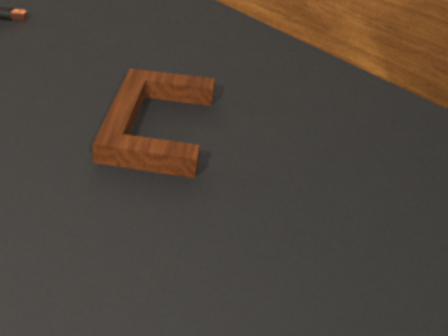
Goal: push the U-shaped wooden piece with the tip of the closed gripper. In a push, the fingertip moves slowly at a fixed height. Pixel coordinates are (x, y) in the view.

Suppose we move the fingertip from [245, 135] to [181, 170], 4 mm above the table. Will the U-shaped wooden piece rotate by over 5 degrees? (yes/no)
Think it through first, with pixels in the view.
In the view, it goes mostly left.
The center of mass is at [146, 115].
The push's line passes below the center of mass.
Pushing left, below the center of mass, turns it clockwise.
Answer: yes
